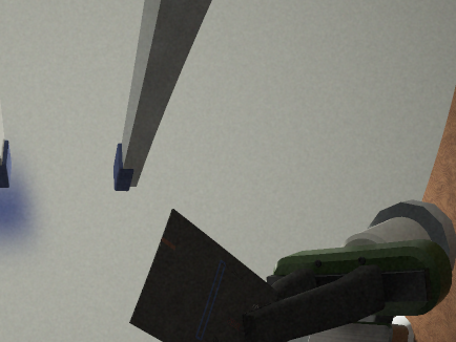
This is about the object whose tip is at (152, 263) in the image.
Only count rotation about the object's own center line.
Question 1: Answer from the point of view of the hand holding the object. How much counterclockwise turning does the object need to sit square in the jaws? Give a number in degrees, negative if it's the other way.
6
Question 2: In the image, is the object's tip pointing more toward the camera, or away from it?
toward
